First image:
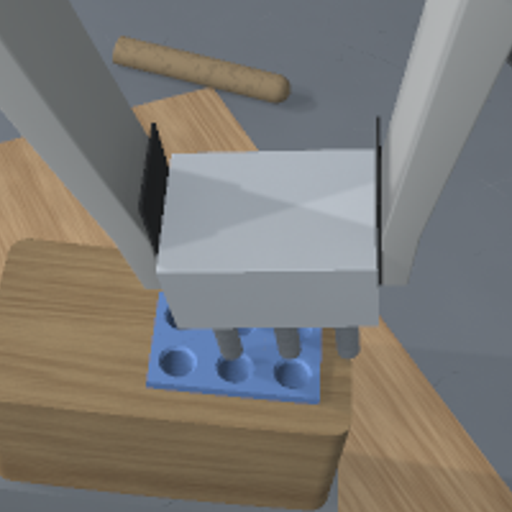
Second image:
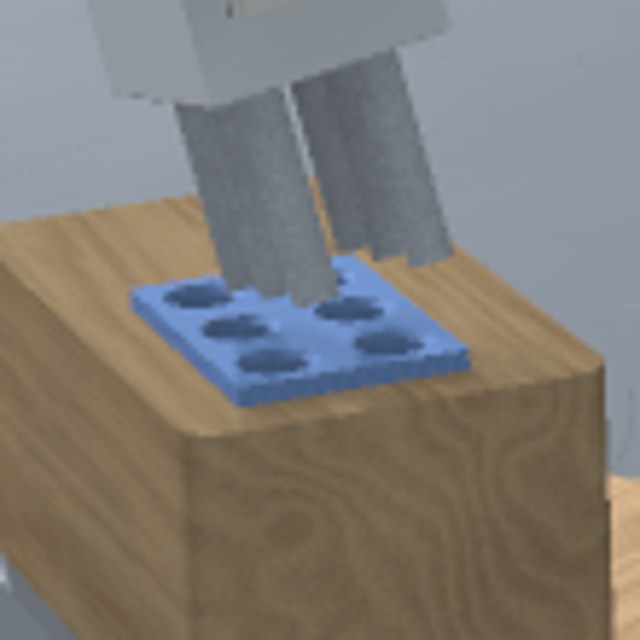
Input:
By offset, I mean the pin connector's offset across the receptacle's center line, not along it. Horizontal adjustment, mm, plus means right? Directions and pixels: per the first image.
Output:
-10.4 mm

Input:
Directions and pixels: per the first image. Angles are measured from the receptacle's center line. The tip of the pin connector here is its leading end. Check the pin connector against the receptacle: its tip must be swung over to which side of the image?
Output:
Left

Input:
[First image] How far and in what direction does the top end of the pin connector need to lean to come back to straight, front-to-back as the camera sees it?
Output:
11.3° away from the camera

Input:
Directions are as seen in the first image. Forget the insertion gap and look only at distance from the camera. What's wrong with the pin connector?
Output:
Too far from the camera.

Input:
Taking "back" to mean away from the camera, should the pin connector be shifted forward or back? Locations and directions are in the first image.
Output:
forward

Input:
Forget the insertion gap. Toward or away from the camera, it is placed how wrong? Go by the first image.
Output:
Too far away from the camera
